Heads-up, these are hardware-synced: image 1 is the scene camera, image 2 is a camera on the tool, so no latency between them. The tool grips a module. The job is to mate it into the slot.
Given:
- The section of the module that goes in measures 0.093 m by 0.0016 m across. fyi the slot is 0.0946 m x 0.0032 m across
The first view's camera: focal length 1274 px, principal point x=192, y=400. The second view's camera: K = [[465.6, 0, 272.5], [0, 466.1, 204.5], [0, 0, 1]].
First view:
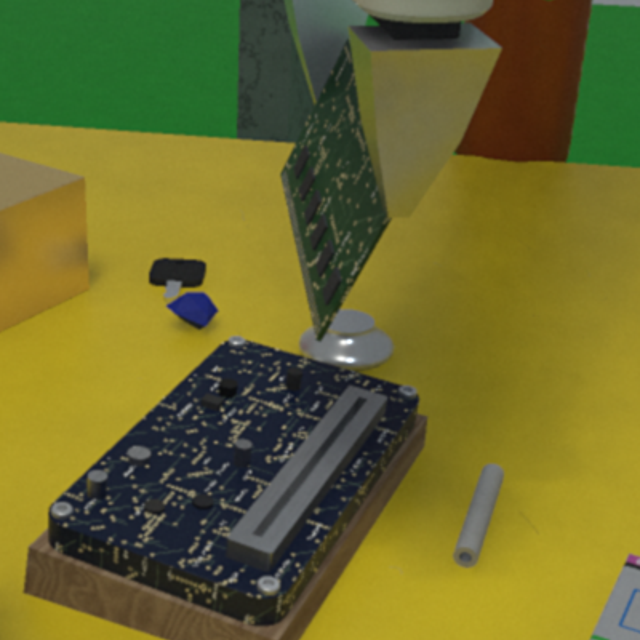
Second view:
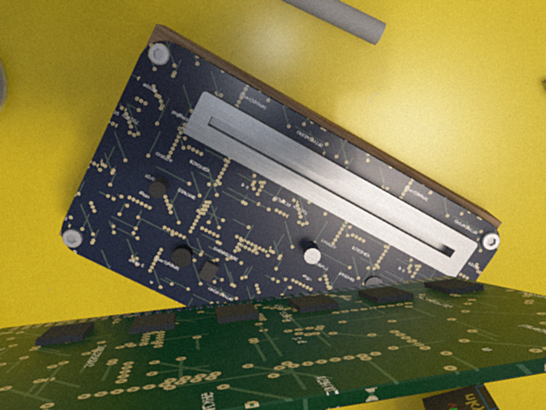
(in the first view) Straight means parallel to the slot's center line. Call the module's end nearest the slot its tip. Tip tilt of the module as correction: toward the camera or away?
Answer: As correction, the tip should be tilted 6.0° toward the camera.
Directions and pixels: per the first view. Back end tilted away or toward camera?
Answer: toward
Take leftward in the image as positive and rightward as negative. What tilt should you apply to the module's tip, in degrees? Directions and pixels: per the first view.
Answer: -18.6°
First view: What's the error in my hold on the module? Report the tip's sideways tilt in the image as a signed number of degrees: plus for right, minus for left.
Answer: -18.6°
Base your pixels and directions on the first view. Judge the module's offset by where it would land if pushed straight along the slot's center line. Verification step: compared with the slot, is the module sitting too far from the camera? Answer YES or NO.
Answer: YES
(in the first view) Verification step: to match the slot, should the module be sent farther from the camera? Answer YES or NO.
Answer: NO
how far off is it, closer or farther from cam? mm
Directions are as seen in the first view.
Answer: farther, 26.5 mm
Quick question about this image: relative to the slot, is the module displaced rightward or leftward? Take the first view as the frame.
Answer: It's displaced leftward.
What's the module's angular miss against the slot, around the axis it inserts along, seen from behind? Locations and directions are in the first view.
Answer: 32.1 degrees counterclockwise
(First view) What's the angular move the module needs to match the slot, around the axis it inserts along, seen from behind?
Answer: 32.1 degrees clockwise
